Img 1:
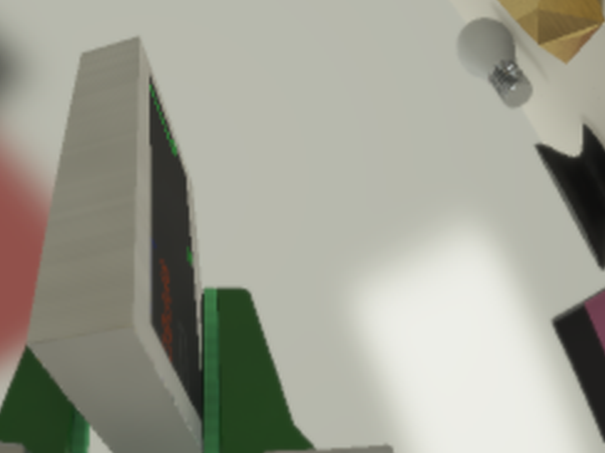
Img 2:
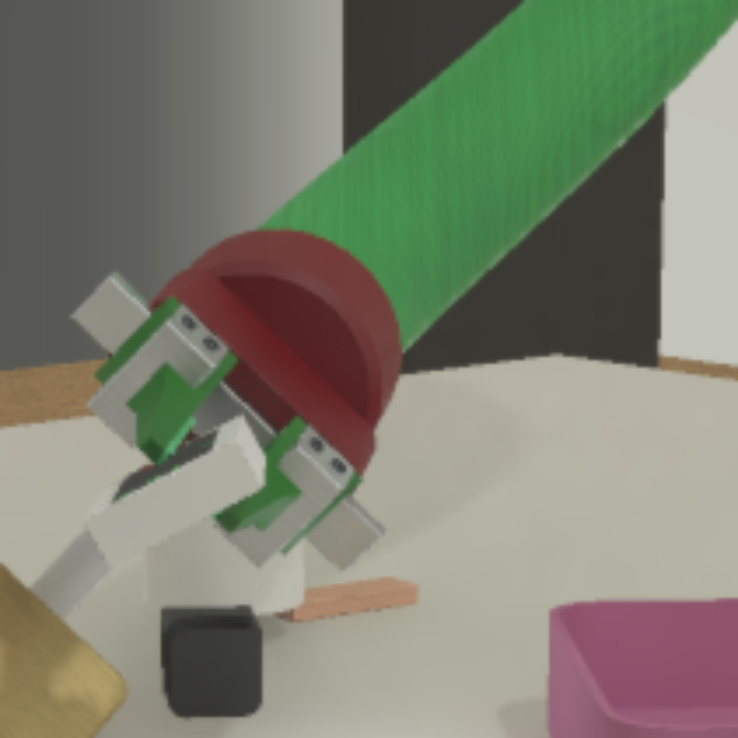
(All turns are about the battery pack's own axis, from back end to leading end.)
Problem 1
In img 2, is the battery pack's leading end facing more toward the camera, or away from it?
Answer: toward
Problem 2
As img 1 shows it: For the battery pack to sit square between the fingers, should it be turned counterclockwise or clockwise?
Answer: clockwise
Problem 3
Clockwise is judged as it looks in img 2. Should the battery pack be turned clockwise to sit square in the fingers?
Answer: no
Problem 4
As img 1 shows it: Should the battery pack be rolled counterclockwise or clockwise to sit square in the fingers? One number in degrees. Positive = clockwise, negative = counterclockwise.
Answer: 18
